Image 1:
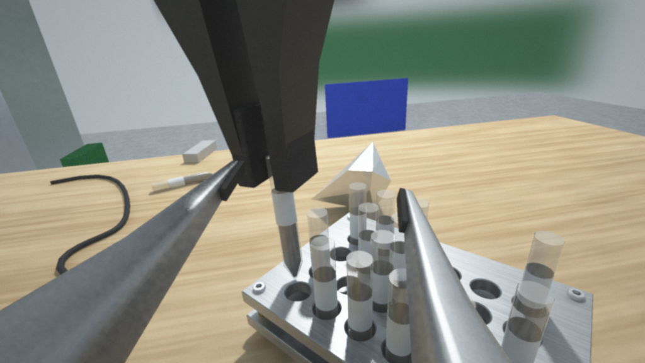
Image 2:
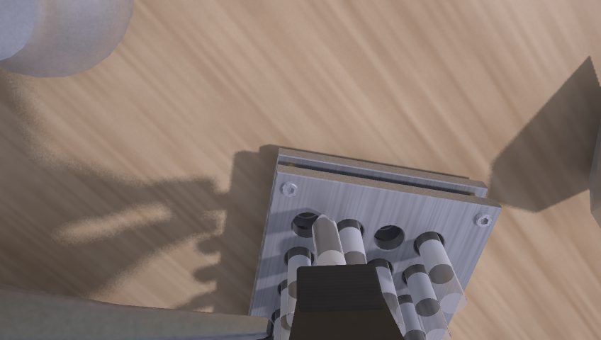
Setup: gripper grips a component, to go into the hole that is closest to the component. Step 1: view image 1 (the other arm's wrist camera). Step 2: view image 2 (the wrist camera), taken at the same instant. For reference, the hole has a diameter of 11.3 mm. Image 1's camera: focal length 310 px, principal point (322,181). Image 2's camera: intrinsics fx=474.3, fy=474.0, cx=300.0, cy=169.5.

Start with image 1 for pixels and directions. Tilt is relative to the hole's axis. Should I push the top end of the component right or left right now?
Right
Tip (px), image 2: (322,217)
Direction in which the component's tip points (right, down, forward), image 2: [-0.05, -0.40, 0.91]
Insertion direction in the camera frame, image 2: [-0.01, -0.47, 0.88]
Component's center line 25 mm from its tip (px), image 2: (329,256)

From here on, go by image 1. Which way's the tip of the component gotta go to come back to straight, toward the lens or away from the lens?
Away

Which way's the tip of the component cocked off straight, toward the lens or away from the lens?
Toward
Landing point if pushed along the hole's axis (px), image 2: (321,214)

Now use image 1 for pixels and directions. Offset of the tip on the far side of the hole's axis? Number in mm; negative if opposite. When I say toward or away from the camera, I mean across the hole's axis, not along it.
7.1

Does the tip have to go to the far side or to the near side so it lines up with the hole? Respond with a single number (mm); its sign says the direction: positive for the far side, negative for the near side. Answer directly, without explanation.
-7.1
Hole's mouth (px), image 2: (307,226)

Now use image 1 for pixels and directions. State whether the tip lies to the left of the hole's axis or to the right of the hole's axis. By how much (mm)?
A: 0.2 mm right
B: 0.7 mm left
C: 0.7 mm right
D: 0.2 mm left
B
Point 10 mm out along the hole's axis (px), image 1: (296,272)
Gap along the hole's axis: 1.4 mm
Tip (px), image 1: (295,277)
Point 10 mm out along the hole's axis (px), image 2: (307,242)
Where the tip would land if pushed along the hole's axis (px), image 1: (295,279)
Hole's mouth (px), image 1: (298,290)
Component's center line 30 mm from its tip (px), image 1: (286,216)
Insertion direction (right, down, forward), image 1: [0.05, 0.91, 0.41]

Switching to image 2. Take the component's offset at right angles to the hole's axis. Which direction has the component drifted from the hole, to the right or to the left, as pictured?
It has drifted to the right.
